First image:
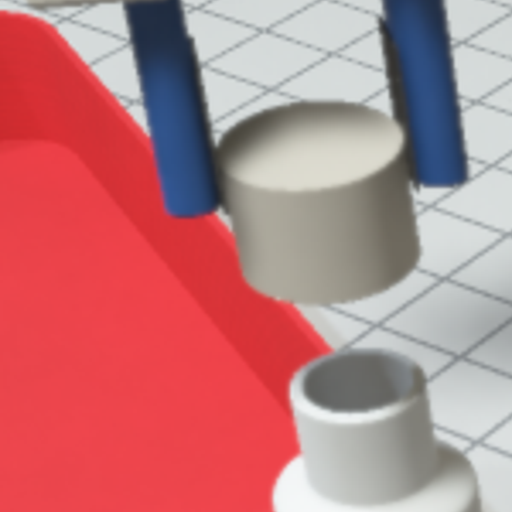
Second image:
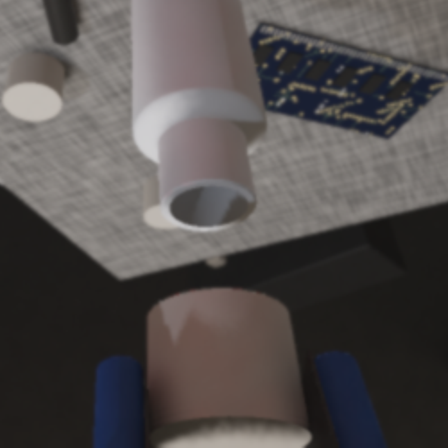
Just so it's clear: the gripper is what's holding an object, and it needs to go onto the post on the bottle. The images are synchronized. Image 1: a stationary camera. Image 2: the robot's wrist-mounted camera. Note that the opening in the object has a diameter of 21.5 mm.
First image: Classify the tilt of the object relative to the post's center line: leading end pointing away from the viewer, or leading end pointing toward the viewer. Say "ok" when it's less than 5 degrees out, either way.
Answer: ok
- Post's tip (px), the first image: [357, 382]
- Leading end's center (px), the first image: [331, 258]
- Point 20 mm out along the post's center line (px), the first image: [336, 263]
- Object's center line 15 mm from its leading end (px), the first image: [313, 163]
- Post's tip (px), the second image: [208, 207]
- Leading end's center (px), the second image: [217, 318]
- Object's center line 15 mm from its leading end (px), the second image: [226, 417]
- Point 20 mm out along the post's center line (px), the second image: [220, 309]
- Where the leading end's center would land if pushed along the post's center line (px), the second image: [205, 209]
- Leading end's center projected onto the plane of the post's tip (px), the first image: [354, 385]
